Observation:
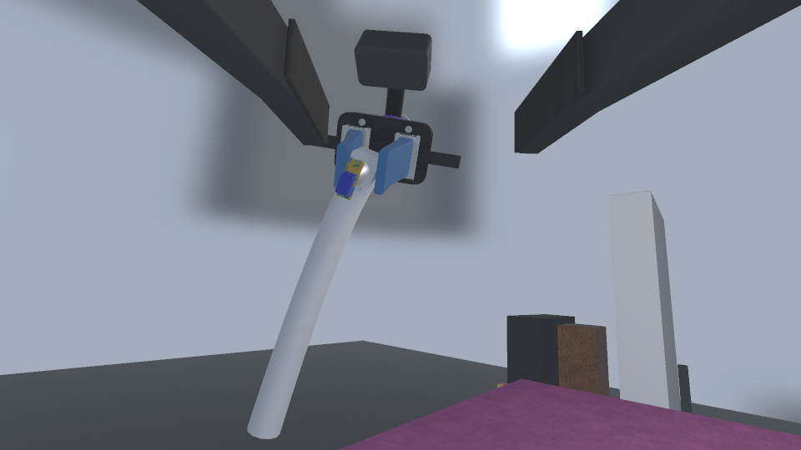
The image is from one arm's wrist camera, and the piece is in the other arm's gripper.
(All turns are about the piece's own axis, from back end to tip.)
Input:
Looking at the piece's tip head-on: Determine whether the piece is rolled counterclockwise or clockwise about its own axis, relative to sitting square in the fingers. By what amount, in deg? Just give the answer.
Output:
Clockwise, 14 degrees
